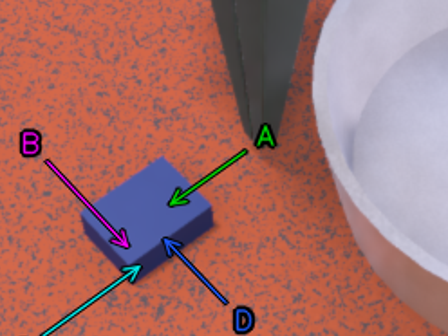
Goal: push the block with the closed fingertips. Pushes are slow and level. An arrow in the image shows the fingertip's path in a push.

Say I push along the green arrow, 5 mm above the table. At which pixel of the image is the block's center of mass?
[147, 219]

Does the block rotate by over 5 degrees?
No.
